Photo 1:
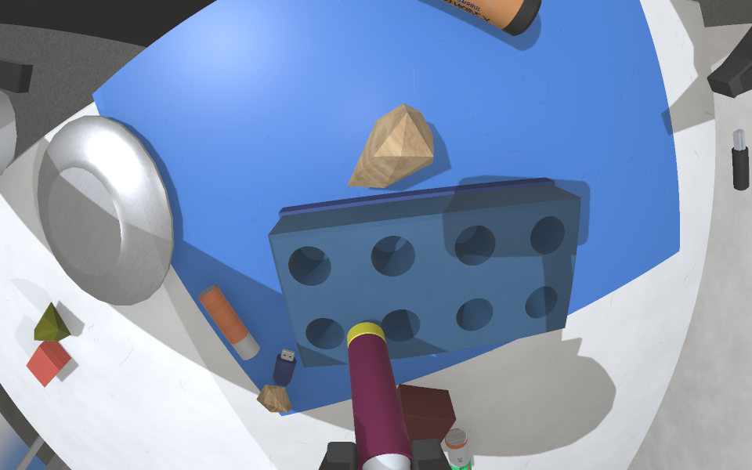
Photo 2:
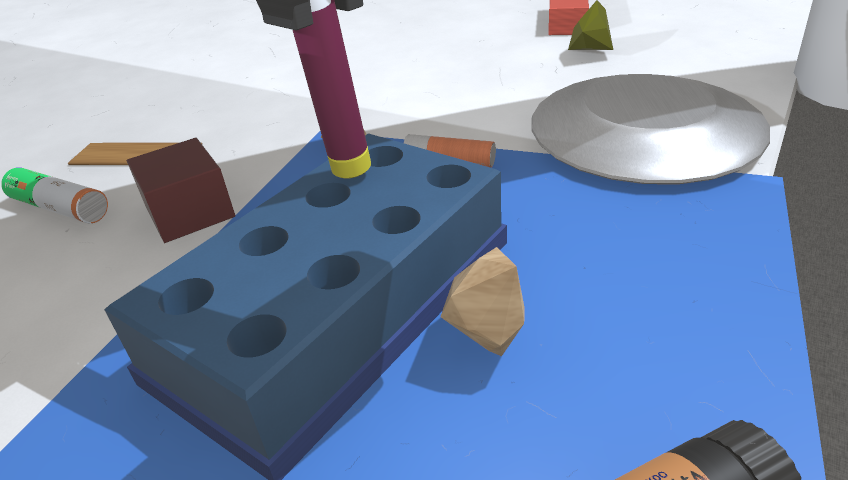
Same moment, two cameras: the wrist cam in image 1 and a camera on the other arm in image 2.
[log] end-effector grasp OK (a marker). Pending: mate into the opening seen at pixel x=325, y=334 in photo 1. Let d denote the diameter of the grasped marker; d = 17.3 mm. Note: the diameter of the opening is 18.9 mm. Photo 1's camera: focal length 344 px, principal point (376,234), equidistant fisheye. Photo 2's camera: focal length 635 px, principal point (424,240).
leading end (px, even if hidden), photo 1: (365,336)
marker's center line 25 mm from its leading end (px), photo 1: (371,372)
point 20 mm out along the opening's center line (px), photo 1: (320,361)
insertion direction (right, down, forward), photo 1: [-0.03, -0.34, 0.94]
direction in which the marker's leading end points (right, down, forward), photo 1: [-0.11, -0.33, 0.94]
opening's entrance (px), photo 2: (382,156)
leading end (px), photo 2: (351,168)
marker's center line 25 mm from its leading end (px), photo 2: (338,116)
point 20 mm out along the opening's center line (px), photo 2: (376,115)
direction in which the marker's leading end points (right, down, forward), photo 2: [0.13, 0.75, 0.65]
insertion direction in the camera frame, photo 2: [0.08, 0.80, 0.60]
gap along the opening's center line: 3.8 mm
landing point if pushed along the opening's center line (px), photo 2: (353,175)
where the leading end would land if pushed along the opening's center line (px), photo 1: (365,331)

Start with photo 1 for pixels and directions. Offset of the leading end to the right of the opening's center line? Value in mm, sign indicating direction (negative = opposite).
19.0

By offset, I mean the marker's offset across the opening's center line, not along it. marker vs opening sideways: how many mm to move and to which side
19.0 mm, left

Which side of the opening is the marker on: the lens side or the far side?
the lens side

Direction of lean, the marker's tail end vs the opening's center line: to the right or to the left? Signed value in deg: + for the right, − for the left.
5

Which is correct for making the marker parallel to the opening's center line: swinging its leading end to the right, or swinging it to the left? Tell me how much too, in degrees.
5° right

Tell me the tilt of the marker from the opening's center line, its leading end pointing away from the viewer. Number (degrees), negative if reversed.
1
